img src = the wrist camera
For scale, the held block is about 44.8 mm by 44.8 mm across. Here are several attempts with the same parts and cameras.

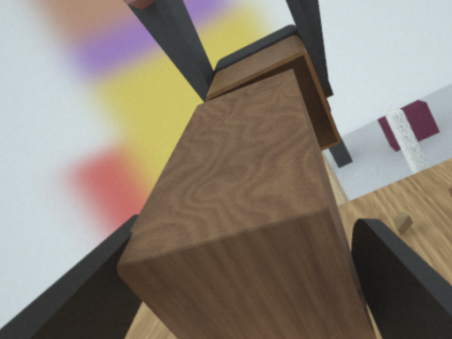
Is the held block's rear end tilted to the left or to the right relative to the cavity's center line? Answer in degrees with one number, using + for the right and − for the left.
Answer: -1
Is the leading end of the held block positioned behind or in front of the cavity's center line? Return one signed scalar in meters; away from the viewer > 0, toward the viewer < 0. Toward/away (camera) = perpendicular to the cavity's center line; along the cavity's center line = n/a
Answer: 0.0028
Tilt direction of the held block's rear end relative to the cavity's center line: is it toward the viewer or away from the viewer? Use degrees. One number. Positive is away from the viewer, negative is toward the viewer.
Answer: -2
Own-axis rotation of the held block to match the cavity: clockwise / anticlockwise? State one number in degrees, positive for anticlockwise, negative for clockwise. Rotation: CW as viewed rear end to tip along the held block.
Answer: 4
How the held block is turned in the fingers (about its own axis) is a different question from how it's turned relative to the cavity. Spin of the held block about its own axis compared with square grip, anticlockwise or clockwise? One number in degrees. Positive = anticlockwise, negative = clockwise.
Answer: 23
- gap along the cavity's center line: 0.0035 m

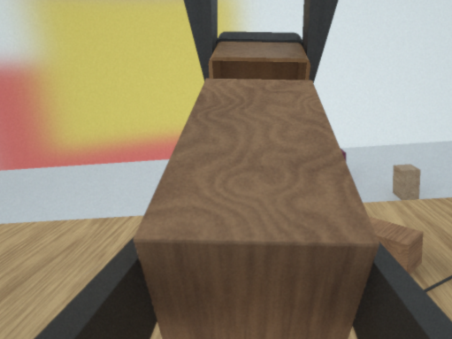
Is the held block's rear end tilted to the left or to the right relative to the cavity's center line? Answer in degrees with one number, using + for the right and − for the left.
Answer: 0
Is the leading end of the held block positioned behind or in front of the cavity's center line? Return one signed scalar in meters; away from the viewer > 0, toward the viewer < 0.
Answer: 0.0000
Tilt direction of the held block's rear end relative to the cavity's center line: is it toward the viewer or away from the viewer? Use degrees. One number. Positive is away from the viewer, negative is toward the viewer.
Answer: 0
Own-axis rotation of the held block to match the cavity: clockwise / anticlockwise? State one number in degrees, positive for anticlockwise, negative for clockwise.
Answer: 0
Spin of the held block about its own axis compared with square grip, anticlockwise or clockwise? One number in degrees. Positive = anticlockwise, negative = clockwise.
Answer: 0
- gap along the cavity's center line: 0.0237 m
